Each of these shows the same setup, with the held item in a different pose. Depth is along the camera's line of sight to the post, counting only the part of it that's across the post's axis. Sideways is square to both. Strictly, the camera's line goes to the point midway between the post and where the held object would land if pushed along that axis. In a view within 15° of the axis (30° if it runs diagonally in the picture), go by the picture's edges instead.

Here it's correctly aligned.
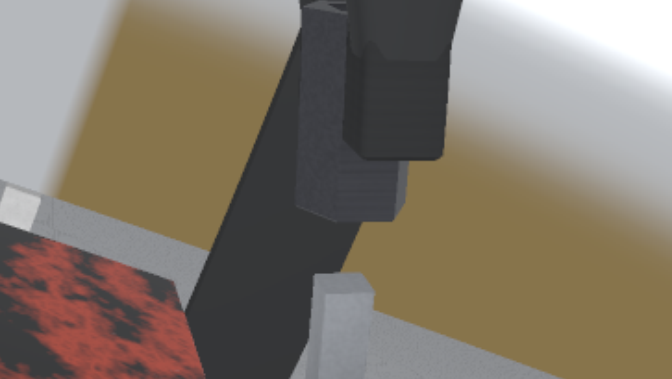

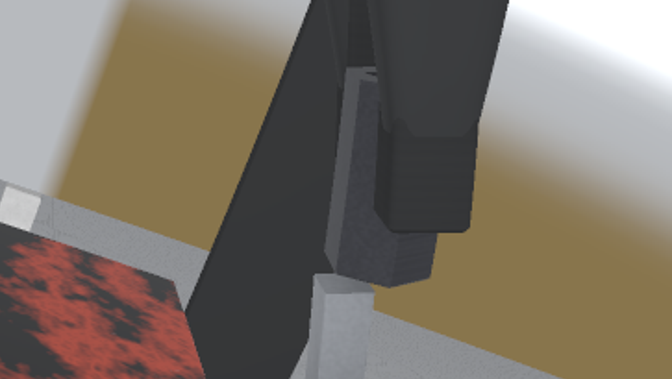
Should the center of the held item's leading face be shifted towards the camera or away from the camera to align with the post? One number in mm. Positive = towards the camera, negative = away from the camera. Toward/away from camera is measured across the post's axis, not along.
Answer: 1.5

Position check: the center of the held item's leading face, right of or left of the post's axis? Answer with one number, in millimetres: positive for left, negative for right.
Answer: -3.8

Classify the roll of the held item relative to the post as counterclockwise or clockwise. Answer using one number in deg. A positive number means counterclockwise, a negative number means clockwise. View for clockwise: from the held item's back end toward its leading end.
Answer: 26.6

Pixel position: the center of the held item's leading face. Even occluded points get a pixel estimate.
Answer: [376, 266]

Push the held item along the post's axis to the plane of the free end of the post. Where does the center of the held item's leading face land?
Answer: [374, 281]

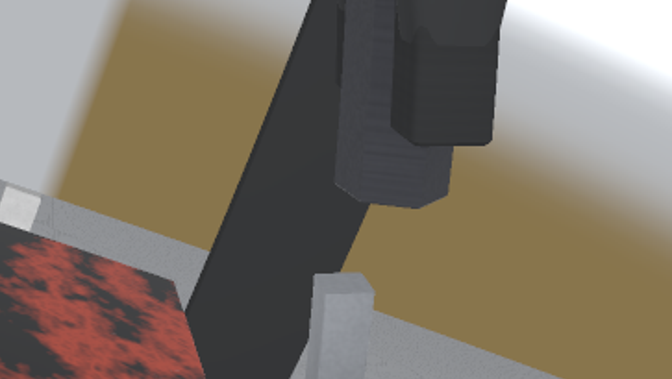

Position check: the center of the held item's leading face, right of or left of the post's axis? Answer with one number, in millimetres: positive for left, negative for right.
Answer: -4.7

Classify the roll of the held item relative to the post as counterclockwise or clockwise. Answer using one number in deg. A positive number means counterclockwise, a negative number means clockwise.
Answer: -19.6

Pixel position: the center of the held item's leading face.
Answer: [390, 190]

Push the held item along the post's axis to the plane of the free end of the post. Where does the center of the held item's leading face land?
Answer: [382, 281]

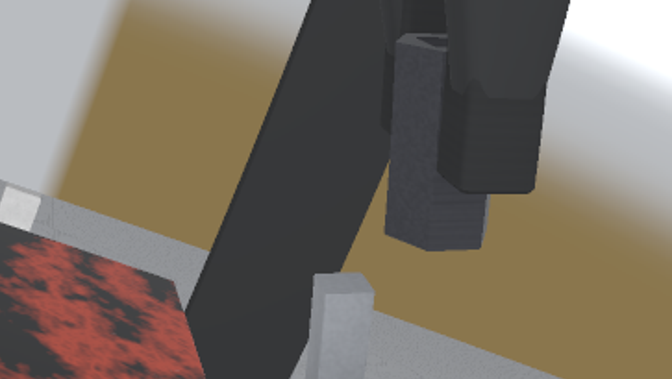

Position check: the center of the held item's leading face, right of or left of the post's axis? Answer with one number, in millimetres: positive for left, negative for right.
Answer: -10.8

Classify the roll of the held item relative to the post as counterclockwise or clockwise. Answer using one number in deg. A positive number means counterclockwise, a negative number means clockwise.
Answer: 0.5

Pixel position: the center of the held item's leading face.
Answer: [436, 233]

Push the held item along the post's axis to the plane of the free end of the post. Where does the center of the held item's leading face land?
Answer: [430, 280]

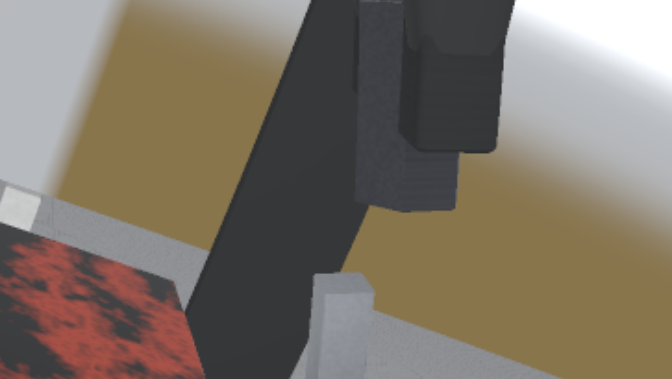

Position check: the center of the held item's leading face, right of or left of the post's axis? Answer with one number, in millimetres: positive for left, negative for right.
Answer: -6.8

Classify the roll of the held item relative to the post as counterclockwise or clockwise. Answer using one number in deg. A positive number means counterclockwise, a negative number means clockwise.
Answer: 5.6

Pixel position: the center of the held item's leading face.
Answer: [407, 200]

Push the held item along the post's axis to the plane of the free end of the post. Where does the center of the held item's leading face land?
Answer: [398, 282]
